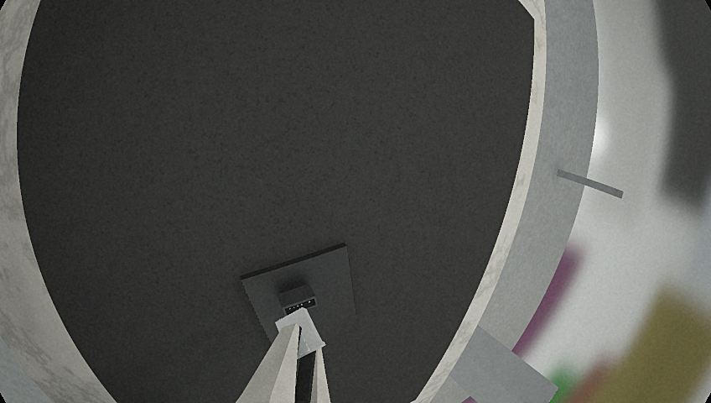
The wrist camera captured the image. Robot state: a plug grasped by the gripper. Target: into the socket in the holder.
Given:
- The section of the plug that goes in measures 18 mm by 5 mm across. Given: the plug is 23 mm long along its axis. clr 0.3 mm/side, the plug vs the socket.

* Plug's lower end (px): (290,315)
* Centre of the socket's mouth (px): (300,306)
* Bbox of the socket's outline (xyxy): [284, 298, 316, 315]
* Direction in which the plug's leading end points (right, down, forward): [-0.48, -0.66, 0.58]
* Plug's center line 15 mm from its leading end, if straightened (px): (298,335)
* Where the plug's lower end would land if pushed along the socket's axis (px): (285,302)
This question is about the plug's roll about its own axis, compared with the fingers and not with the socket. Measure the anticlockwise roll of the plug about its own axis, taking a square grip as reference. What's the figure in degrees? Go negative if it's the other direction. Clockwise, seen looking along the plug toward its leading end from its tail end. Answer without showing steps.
-3
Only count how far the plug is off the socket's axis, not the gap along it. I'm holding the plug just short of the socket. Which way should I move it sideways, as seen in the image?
Right.
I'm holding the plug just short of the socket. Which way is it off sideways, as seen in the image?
Left.
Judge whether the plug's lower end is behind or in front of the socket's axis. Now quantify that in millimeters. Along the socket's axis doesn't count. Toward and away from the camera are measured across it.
In front, 8.2 mm
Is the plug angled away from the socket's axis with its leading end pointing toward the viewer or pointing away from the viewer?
Toward
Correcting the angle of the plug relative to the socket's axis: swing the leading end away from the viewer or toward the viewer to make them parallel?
Away
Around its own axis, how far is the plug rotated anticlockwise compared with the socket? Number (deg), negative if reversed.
+23
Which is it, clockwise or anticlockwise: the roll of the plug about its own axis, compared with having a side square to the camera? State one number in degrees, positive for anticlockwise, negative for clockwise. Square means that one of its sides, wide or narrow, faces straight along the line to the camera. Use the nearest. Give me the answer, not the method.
+22
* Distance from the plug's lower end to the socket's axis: 10.9 mm
